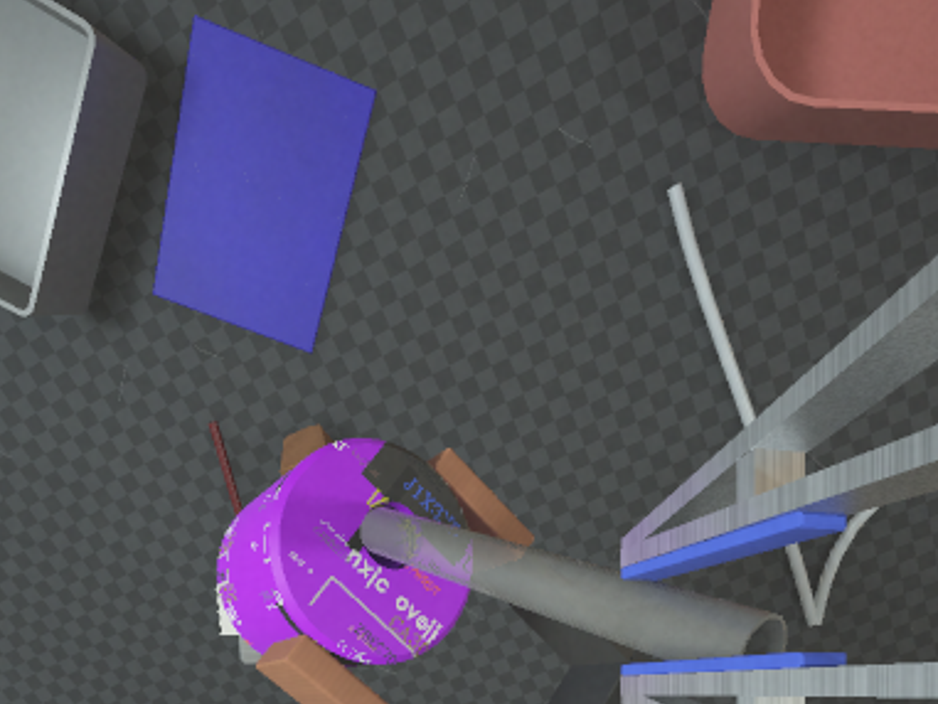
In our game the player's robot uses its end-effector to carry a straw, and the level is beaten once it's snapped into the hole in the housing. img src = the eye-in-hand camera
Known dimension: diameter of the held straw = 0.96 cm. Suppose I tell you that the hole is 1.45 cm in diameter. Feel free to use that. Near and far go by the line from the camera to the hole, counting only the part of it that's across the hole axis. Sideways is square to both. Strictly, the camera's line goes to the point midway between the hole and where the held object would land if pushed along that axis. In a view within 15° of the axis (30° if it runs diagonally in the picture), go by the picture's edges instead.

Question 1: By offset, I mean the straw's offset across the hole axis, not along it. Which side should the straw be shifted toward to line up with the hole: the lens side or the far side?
the far side
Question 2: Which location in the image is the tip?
(380, 530)
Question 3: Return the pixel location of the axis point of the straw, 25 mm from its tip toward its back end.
(451, 553)
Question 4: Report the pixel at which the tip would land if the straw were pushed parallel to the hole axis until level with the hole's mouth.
(376, 532)
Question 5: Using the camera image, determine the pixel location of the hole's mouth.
(392, 535)
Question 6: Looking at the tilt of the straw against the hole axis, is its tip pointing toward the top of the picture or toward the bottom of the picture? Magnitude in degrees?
21° up
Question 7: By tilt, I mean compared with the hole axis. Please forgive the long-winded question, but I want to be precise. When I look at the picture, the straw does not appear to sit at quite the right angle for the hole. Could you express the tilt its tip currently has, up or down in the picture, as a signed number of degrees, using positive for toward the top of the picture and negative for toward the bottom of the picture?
+21°
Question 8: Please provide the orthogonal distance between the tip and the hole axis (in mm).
3.8
